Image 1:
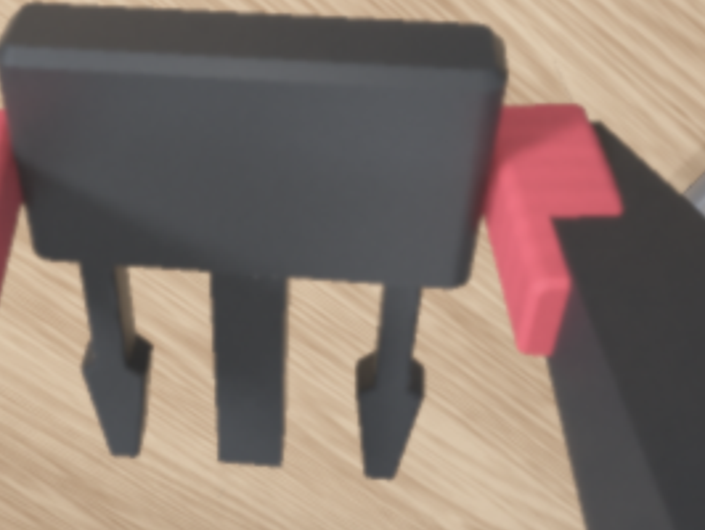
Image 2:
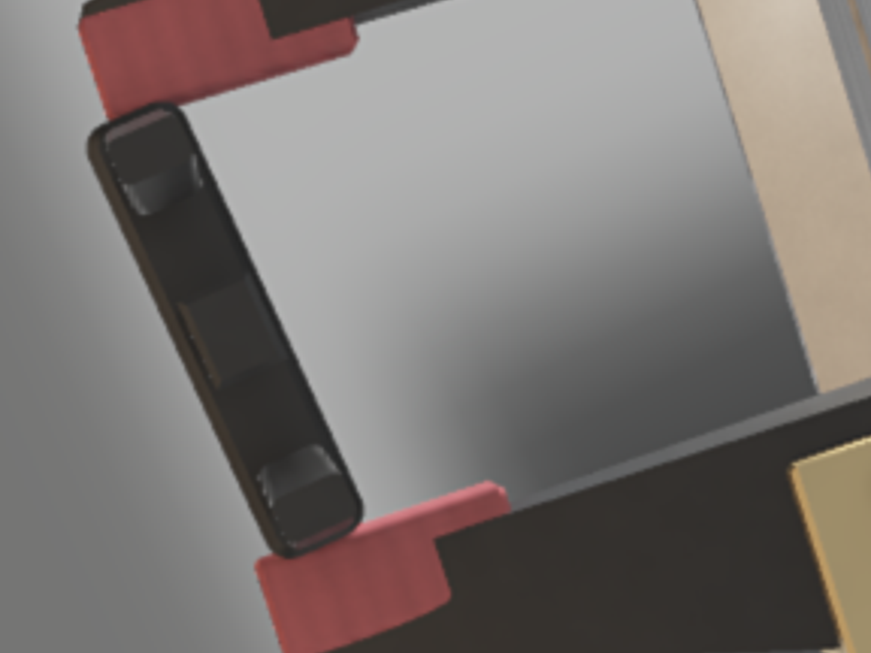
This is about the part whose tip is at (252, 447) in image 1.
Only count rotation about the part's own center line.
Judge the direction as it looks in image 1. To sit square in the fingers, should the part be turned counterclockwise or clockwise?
counterclockwise
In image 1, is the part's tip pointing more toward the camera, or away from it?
away
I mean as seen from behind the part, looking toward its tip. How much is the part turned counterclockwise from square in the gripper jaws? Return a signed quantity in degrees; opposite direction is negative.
-7
